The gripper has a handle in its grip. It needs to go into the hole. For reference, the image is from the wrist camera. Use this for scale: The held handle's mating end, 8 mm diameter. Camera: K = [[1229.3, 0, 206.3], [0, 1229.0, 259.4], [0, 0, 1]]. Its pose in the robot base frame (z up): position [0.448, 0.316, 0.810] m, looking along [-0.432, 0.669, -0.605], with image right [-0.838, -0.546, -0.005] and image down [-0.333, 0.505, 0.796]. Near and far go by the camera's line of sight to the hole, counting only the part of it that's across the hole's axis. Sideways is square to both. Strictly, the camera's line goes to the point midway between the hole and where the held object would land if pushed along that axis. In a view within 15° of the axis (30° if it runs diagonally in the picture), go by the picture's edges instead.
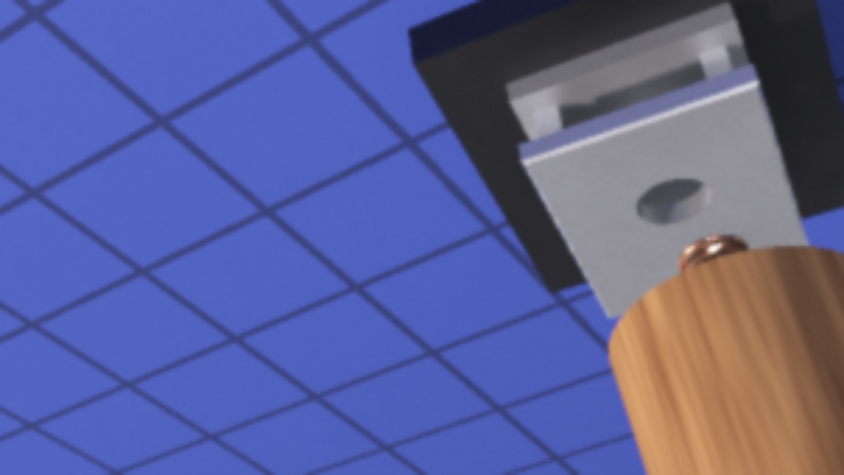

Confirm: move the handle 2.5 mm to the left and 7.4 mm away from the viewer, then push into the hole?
Not yet. Swing the handle's back end 3° to the left, pivoting on its tip. Then make that move, and guide it straight in.

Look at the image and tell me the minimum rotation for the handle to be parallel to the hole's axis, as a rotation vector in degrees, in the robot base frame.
[-3, 1, 0]

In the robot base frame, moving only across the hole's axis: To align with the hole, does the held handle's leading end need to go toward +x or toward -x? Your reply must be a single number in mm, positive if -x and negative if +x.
5.1

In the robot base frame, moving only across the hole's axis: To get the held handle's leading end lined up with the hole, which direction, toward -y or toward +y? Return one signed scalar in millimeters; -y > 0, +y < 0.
-5.9
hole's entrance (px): (673, 202)
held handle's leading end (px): (712, 254)
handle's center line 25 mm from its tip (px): (786, 444)
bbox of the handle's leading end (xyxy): [677, 233, 747, 275]
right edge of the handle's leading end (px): (747, 244)
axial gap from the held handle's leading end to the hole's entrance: 14.3 mm
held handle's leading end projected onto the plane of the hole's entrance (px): (683, 161)
